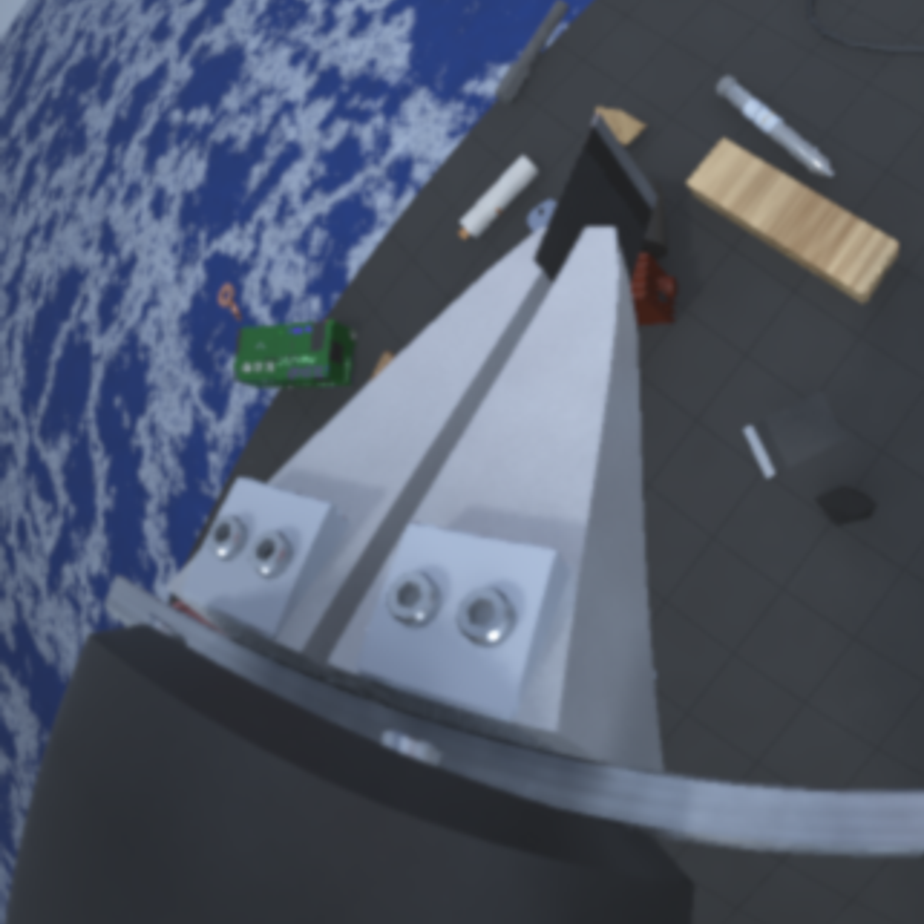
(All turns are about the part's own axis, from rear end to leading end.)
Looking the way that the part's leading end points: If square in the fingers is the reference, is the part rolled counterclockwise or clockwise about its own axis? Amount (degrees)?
counterclockwise, 17°
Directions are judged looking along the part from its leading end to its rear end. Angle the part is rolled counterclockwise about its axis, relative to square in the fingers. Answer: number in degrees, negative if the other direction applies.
-17
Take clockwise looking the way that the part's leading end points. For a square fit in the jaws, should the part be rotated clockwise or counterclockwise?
clockwise
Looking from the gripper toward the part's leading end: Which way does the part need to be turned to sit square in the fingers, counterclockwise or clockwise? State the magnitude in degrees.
clockwise, 17°
